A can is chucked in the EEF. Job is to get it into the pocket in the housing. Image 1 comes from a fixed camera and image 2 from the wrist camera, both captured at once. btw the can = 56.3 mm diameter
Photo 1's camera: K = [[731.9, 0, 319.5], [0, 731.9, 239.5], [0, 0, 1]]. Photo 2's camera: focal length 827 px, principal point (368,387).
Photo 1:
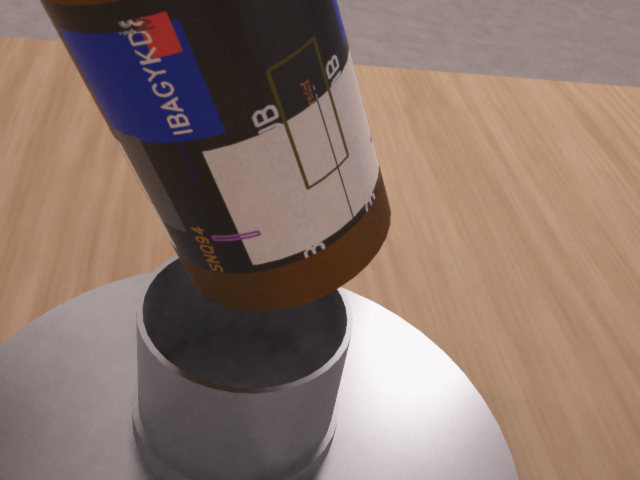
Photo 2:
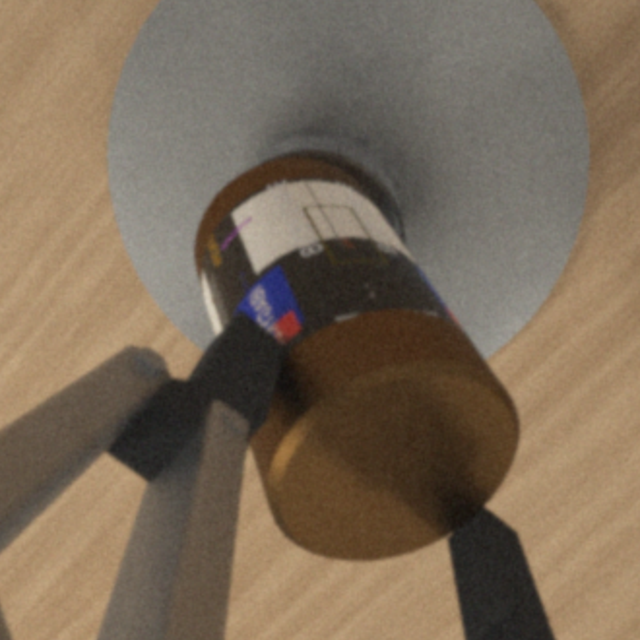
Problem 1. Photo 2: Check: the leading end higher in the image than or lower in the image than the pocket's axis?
Higher
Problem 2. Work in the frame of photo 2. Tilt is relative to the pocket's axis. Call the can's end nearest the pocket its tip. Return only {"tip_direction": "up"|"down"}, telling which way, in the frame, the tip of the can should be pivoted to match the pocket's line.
{"tip_direction": "down"}
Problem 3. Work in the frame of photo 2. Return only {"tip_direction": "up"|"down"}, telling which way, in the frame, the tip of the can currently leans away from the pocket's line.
{"tip_direction": "up"}
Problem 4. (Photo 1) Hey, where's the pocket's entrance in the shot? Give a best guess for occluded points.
(246,308)
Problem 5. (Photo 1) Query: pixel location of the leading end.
(288,236)
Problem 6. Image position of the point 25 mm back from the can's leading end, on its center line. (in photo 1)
(260,163)
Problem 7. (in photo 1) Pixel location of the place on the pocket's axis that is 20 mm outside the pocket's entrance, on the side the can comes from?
(252,255)
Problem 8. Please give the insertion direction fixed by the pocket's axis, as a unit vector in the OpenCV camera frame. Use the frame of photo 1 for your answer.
[-0.14, 0.77, 0.62]
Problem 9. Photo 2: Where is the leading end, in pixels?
(287,245)
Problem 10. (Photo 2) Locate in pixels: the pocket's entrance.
(313,245)
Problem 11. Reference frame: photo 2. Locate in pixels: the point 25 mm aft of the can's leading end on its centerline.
(308,287)
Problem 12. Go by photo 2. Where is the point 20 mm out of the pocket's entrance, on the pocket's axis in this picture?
(310,260)
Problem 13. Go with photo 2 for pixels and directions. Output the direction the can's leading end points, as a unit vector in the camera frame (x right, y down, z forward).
[-0.31, -0.60, 0.74]
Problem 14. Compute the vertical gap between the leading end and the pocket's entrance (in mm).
27
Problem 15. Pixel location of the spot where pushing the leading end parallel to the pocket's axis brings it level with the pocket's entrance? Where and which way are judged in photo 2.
(293,225)
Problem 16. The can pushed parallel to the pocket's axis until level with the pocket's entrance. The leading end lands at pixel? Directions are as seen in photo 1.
(278,310)
